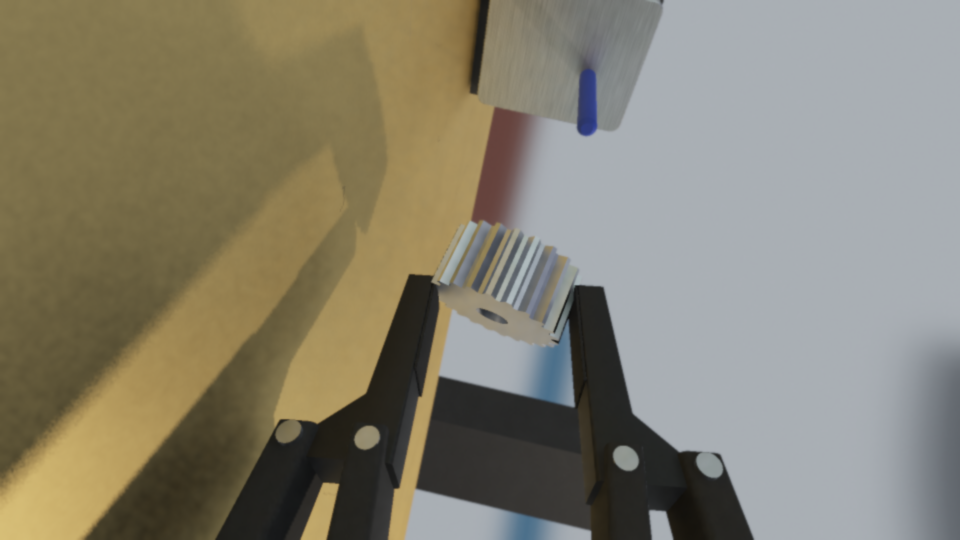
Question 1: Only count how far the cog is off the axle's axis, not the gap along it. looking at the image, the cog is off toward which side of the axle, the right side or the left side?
the left side

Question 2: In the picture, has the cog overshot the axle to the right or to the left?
It has overshot to the left.

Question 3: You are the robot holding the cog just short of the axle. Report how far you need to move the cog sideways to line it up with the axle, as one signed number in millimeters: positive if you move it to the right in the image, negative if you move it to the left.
+19.2 mm

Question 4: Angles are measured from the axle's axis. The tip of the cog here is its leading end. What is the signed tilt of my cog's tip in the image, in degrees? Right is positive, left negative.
16°

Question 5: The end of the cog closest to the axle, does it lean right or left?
It leans right.

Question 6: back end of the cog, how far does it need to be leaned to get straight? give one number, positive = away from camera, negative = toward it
-25°

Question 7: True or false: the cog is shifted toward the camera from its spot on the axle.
True

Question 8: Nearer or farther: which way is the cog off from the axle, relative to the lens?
Nearer

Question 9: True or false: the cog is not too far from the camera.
True
